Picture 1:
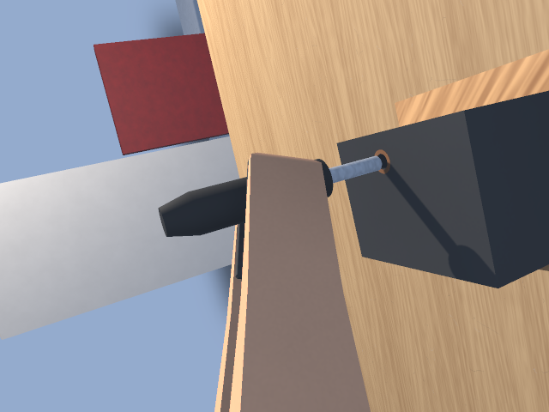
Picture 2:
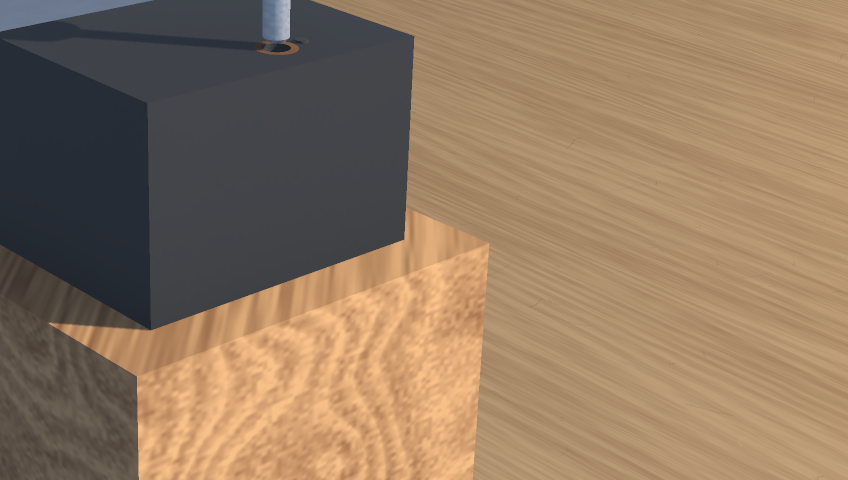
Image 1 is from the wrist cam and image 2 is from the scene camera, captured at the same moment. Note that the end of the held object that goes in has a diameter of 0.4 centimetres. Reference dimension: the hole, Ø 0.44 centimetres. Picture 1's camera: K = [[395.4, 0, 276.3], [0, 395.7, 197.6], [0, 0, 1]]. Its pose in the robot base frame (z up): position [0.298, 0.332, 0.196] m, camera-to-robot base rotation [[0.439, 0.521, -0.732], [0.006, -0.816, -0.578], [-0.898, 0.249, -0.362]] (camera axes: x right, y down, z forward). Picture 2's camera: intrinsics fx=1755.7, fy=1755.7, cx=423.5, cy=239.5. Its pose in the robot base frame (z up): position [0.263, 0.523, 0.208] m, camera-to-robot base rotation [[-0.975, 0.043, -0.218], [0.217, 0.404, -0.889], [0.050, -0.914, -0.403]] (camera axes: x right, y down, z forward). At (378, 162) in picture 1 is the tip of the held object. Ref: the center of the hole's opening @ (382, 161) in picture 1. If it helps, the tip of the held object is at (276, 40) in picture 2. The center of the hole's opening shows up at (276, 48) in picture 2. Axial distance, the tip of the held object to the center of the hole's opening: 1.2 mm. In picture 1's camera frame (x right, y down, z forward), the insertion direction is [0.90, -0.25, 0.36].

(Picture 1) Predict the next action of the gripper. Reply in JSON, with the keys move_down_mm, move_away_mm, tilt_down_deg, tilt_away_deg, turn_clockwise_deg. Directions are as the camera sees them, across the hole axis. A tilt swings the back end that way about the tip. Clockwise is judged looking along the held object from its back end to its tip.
{"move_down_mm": 0.0, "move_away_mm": 0.0, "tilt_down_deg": 0, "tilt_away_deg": 0, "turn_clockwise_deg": 0}
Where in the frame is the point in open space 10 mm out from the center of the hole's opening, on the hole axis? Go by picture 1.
(351, 169)
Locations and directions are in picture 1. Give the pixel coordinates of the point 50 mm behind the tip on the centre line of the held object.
(200, 211)
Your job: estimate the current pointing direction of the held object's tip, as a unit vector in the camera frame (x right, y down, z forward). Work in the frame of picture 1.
[0.90, -0.25, 0.36]
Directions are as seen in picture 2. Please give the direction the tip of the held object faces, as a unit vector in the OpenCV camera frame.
[-0.04, 0.91, 0.40]
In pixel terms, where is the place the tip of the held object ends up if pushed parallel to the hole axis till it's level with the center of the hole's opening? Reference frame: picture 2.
(275, 48)
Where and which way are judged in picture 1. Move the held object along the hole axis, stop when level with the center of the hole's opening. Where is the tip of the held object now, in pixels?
(382, 161)
